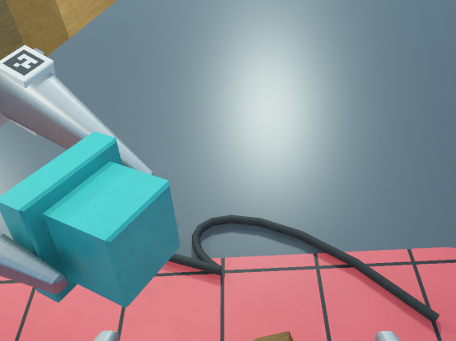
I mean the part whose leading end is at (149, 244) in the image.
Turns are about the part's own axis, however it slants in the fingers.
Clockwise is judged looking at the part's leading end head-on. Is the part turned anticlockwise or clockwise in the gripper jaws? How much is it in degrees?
8° clockwise
